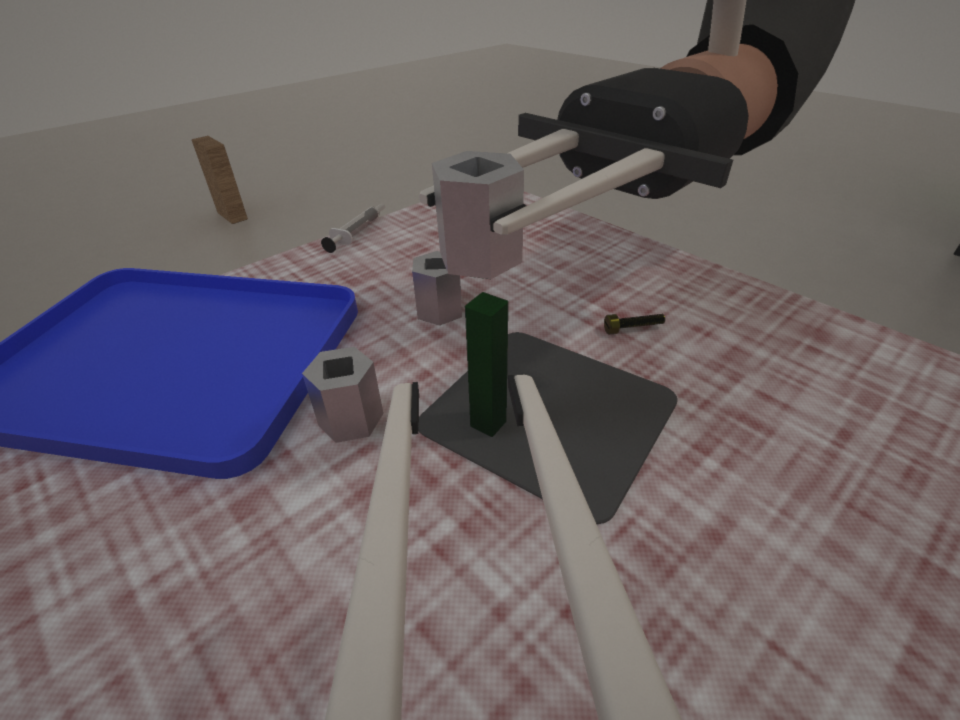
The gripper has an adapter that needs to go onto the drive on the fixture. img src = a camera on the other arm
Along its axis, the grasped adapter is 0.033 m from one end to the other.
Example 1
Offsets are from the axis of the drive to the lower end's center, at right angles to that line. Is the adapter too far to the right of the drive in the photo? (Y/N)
N
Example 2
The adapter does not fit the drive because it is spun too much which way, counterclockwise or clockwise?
clockwise
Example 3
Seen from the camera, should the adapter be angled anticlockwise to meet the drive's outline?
Yes
